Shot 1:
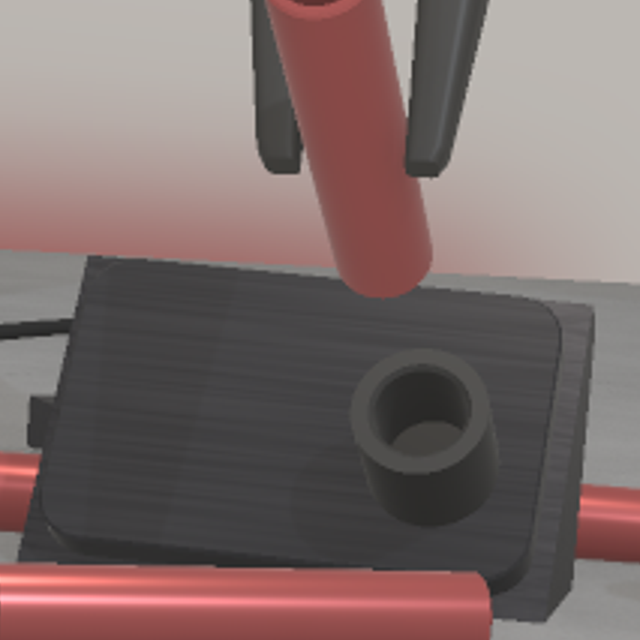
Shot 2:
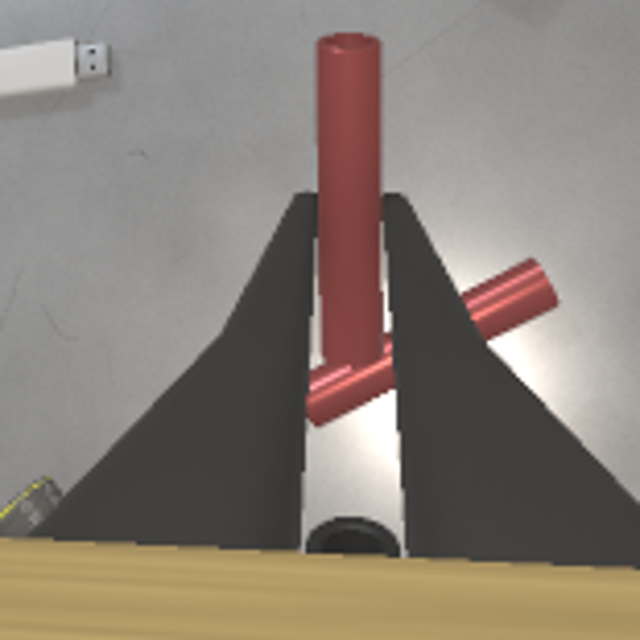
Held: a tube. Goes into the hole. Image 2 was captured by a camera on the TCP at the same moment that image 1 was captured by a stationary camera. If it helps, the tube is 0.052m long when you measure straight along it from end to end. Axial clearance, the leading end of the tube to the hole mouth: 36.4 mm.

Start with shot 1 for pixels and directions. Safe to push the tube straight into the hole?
Yes. It's lined up and straight, so push it straight in.
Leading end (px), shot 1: (383, 254)
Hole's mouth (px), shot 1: (419, 410)
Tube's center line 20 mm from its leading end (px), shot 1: (360, 155)
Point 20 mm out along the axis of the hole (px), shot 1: (400, 329)
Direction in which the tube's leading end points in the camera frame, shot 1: [0.00, 0.42, 0.91]
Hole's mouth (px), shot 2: (352, 547)
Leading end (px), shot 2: (351, 351)
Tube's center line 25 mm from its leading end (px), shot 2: (350, 206)
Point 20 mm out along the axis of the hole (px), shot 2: (352, 441)
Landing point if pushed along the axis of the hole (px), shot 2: (352, 548)
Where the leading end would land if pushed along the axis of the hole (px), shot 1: (419, 408)
